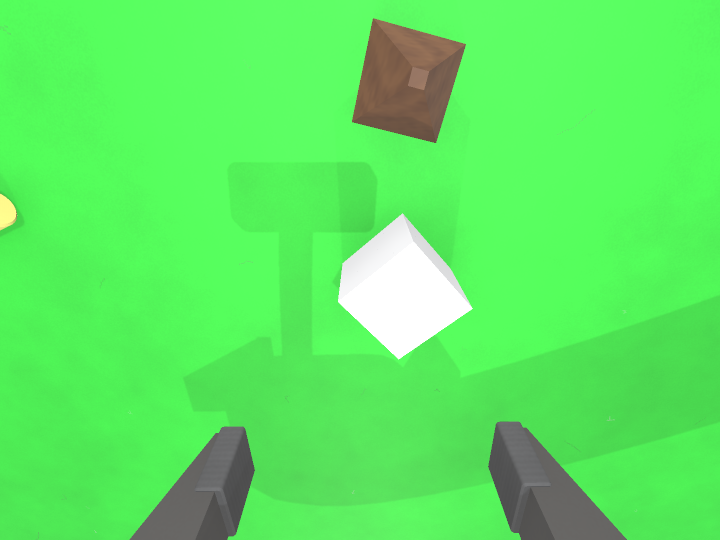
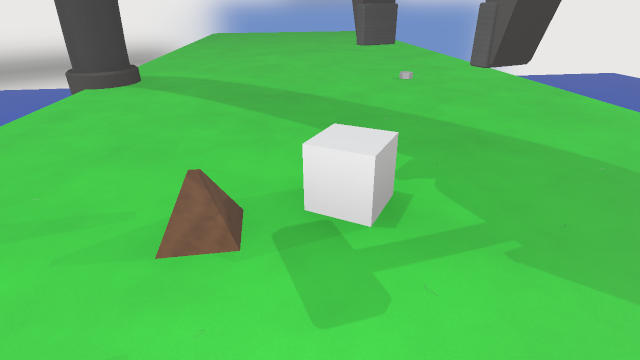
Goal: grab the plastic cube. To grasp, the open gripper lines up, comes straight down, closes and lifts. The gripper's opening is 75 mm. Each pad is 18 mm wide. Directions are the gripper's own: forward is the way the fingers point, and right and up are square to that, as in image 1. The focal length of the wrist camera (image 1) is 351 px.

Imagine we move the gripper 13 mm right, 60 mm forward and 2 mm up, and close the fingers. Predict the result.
It slips out as the fingers close.
